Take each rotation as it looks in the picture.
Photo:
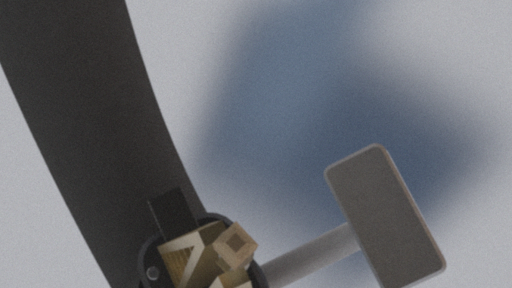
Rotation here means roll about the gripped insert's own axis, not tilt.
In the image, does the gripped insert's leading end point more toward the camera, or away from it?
Toward

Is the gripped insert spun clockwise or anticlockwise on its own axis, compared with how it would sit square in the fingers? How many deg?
Anticlockwise, 19 degrees
